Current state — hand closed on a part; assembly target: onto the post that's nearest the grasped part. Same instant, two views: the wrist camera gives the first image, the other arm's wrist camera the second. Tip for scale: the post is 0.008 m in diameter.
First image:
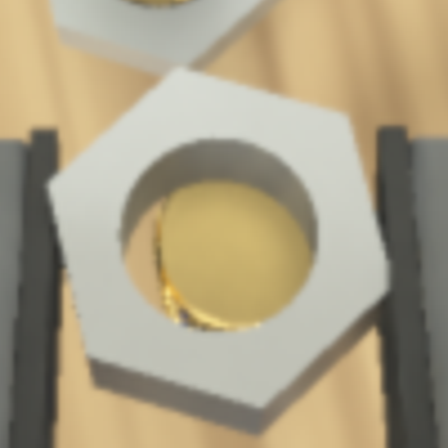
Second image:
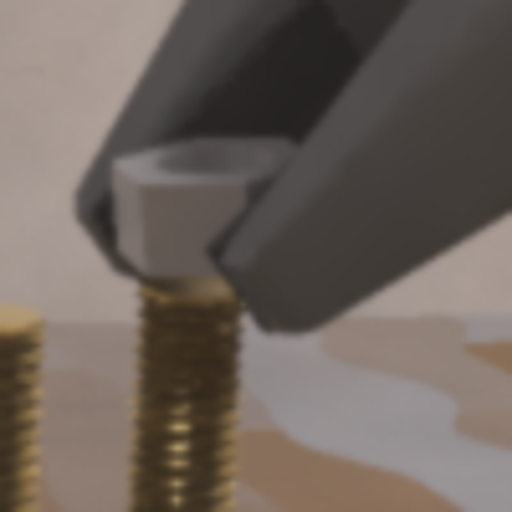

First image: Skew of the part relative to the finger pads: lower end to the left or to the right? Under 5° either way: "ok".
ok
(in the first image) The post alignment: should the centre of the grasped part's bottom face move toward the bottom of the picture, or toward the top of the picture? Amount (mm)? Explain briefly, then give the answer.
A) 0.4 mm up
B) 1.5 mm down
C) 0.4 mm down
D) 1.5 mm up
Lower end at (218, 272), post at (241, 242)
Gap along the axis ≈ 2.3 mm
Pushed straight on, it lands at (218, 276)
Its miss has a component of 34.3 px toward the bottom of the picture
Scale that way ≈ 22.67 px/mm
Offset = 34.3 / 22.67 = 1.5 mm
So: D
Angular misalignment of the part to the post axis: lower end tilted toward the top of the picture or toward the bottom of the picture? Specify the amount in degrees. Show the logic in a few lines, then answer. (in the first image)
Lower end at (218, 272)
10 mm back along its center line: (219, 213)
If it were straight, that would be at (219, 251)
The difference has a component of 38.1 px toward the top of the picture
At about 25.06 px/mm, that's 38.1 / 25.06 = 1.5 mm
Its upper end leans asin(1.5 / 10) = 9° that way, so its lower end points toward the bottom of the picture
So: 9° down
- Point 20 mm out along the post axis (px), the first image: (249, 192)
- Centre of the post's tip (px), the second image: (192, 285)
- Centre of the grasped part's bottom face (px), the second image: (220, 255)
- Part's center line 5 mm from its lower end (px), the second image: (215, 185)
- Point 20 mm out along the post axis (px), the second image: (209, 1)
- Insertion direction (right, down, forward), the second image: [-0.06, 0.99, 0.10]
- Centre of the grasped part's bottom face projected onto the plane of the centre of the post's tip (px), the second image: (218, 287)
